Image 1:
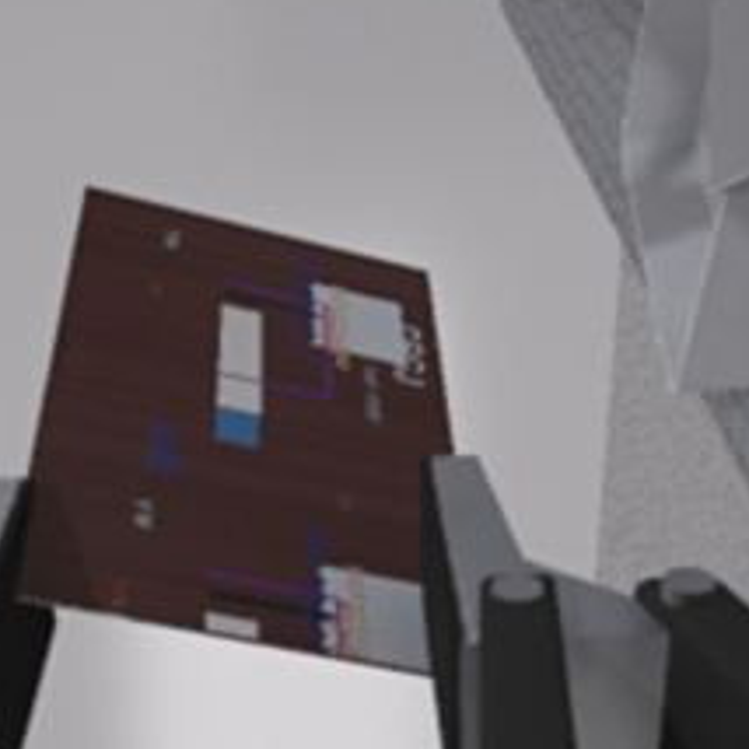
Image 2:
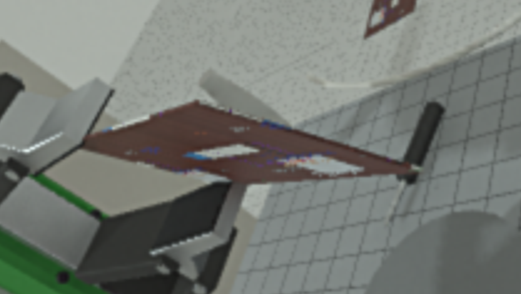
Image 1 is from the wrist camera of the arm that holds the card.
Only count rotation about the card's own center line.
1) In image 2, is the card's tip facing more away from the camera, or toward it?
Toward
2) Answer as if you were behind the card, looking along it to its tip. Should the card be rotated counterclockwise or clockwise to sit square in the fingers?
Counterclockwise
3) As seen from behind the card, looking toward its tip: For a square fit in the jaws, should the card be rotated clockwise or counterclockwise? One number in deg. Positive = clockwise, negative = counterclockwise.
-19
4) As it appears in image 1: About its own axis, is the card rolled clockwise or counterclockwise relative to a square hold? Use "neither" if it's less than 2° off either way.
Clockwise
